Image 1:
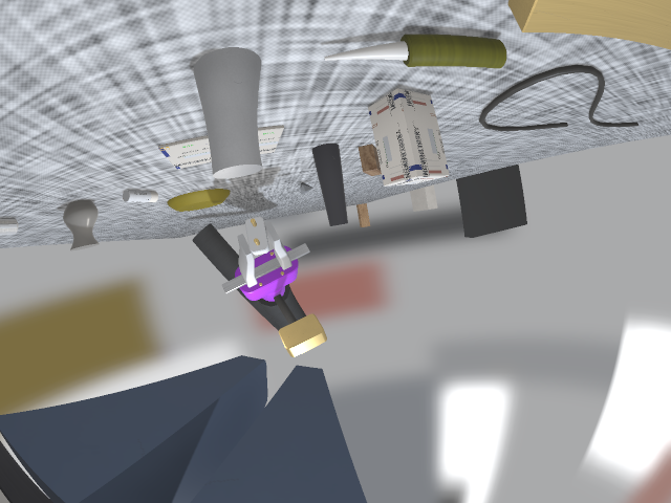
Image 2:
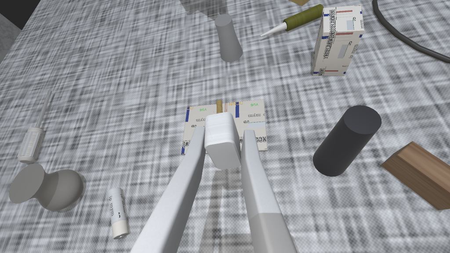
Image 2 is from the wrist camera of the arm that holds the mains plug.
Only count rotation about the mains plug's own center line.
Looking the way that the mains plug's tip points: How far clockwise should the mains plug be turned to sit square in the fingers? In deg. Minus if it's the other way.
15.8
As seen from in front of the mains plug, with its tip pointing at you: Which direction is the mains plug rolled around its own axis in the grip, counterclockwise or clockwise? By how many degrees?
Clockwise, 15.8°
